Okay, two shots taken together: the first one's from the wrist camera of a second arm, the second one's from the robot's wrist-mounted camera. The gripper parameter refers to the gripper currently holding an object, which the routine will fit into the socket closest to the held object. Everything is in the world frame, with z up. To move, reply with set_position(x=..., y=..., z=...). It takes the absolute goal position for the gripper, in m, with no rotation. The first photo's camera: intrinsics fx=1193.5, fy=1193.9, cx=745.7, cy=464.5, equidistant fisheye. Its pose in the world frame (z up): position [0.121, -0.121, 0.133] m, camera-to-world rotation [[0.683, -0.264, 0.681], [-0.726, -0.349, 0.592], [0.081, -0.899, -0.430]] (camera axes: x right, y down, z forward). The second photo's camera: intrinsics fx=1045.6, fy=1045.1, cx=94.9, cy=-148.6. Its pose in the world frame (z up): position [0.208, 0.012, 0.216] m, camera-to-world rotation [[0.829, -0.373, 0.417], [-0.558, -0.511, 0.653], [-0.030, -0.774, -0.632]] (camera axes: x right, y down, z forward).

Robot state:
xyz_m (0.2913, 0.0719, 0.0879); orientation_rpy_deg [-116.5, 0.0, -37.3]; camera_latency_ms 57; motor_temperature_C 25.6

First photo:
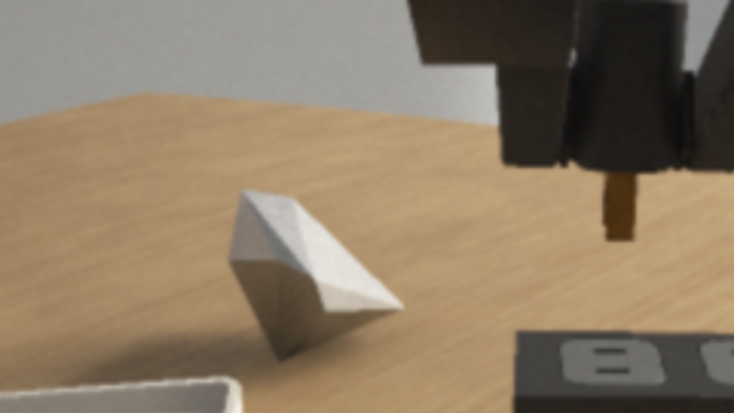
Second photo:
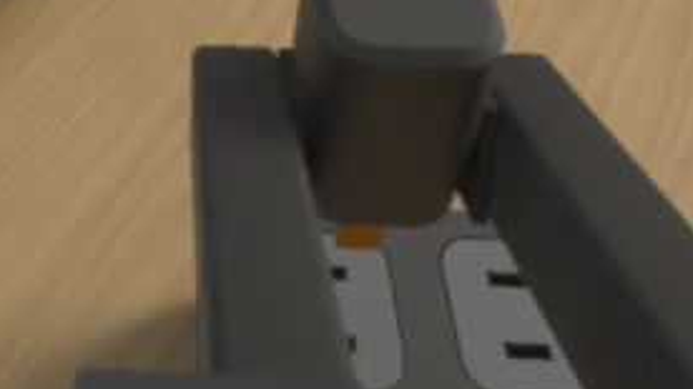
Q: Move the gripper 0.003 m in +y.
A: set_position(x=0.2913, y=0.0749, z=0.0879)
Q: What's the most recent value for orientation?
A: [-116.5, 0.0, -37.3]
